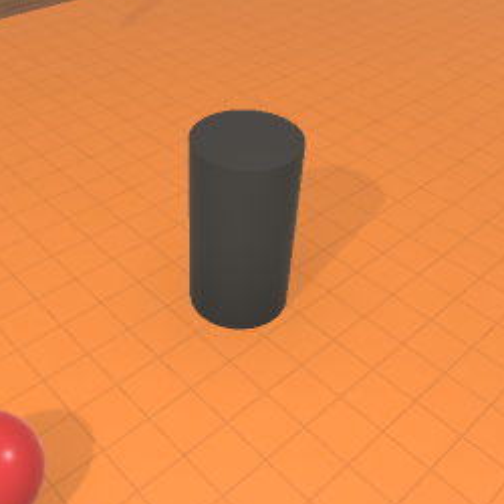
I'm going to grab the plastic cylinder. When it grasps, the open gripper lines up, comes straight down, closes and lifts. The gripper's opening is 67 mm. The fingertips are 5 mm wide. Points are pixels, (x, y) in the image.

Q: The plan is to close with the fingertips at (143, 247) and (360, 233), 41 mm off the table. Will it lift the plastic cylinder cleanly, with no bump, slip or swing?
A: No.
